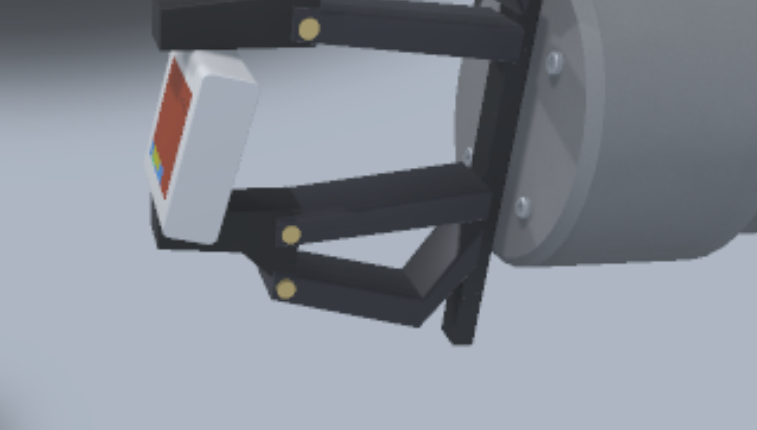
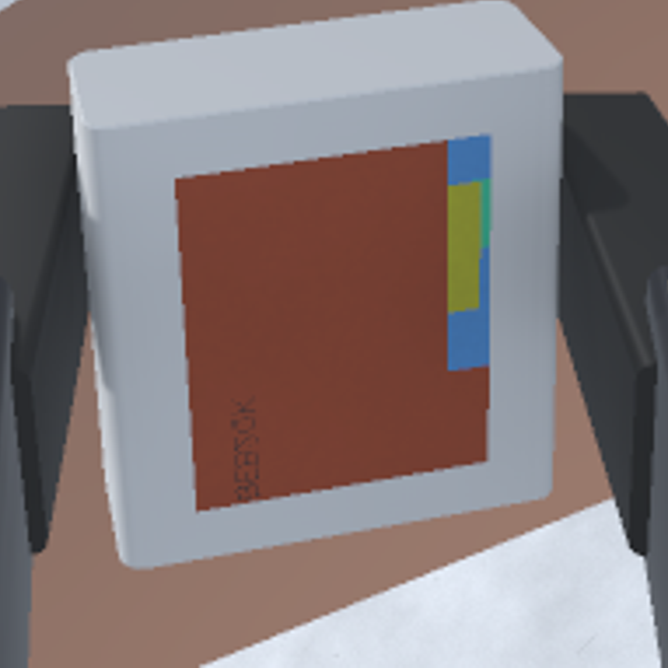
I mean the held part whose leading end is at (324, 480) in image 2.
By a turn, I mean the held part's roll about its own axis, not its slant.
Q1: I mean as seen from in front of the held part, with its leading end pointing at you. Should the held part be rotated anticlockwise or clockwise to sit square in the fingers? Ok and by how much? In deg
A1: anticlockwise, 13°

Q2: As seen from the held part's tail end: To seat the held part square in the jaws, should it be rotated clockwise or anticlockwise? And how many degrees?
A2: clockwise, 13°

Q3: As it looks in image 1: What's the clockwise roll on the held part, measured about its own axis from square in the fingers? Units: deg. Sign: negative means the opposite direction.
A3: 13

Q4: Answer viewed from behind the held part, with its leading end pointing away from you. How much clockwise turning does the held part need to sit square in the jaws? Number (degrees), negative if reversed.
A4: 13
